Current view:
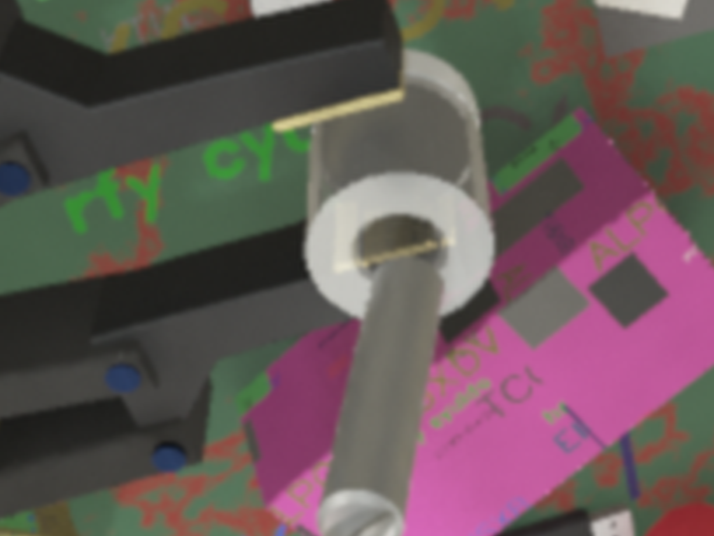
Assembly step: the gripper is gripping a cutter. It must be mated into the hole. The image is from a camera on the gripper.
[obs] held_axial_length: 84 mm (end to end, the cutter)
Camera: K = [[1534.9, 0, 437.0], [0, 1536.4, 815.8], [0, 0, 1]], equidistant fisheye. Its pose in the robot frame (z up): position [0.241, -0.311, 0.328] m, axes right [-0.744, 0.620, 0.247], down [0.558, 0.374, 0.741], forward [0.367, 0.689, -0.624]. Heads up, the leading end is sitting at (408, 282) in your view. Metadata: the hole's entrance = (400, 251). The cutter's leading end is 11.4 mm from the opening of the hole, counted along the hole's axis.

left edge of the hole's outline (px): (358, 253)
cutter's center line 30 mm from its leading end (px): (370, 470)
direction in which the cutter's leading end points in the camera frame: [0.10, -0.79, 0.61]
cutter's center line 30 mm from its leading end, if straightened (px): (418, 487)
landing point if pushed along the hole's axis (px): (405, 220)
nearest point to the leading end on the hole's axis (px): (402, 314)
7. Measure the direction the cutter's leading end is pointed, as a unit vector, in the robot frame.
[-0.29, 0.18, -0.94]
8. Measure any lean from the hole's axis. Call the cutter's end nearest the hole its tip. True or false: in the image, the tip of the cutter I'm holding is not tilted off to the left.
True
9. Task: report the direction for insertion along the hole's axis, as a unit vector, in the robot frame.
[-0.23, 0.05, -0.97]
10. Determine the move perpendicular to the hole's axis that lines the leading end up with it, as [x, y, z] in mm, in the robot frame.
[3.0, 2.7, -0.6]
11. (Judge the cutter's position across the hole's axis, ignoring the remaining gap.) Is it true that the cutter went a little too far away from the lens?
No
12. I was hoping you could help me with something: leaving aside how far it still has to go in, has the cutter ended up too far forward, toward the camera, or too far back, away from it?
forward
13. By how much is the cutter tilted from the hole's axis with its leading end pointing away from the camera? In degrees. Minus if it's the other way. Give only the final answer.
4
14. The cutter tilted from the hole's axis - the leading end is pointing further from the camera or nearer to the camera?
further
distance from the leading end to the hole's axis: 4.1 mm
